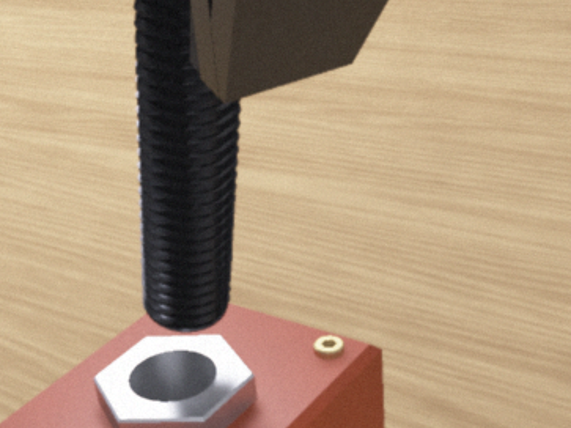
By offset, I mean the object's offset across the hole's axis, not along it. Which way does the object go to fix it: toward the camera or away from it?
Toward the camera, 4 mm.

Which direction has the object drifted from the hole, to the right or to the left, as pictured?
It has drifted to the right.

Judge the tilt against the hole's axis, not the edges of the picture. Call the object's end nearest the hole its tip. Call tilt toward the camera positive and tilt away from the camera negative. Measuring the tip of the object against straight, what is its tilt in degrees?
-17°

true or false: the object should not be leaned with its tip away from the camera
true

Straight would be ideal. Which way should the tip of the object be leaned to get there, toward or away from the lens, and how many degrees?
Toward the lens, 17°

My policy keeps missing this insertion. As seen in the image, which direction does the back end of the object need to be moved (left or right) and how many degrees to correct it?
Left, 6 degrees
